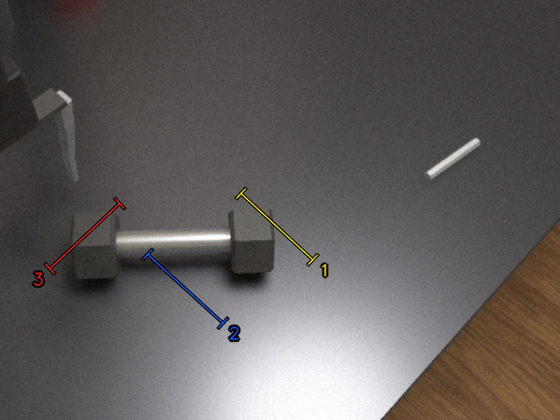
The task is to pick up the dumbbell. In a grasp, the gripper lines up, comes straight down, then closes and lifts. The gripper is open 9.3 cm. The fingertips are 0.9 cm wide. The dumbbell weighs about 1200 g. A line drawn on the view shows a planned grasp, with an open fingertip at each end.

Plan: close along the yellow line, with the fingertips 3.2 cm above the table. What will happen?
It slips out of the fingers as they lift.
